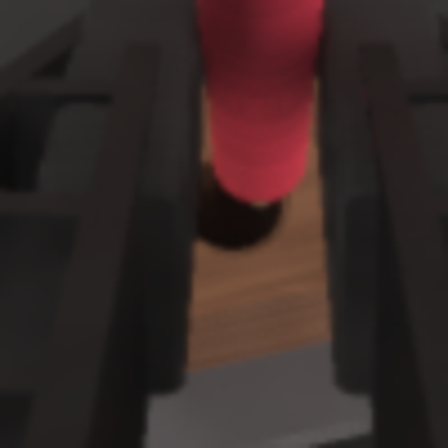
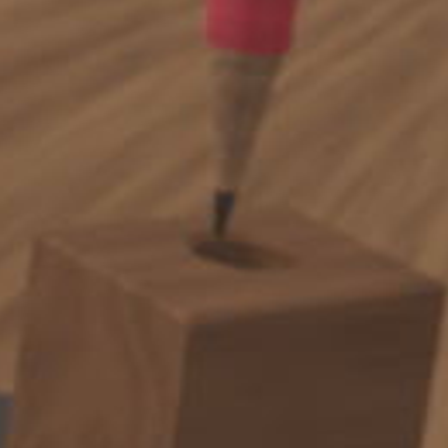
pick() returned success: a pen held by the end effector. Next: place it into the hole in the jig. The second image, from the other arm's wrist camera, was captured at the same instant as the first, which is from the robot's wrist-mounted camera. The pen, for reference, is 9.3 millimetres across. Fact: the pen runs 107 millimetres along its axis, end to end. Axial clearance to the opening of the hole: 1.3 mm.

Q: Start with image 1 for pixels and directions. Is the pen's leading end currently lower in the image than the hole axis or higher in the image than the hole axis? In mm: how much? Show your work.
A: Lower end at (259, 203), hole at (231, 200)
Gap along the axis ≈ 1.3 mm
Pushed straight in, it lands at (259, 206)
Its miss has a component of 5.2 px toward the bottom of the picture
Scale that way ≈ 8.49 px/mm
Offset = 5.2 / 8.49 = 0.6 mm
=> lower, 0.6 mm
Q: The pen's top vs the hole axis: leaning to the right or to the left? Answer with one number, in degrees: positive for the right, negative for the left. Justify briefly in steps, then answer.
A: Lower end at (259, 203)
50 mm back along its center line: (259, 73)
If it were straight, that would be at (259, 73)
The difference has a component of 0.0 px to the right
At about 11.88 px/mm, that's 0.0 / 11.88 = 0.0 mm
Its top leans asin(0.0 / 50) = 0° that way
=> 0
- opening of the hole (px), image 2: (246, 249)
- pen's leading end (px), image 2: (218, 236)
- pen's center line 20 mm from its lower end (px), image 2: (245, 49)
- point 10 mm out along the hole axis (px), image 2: (259, 157)
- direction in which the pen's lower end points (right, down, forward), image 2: [-0.15, 0.98, 0.12]
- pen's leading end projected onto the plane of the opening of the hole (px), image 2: (216, 248)
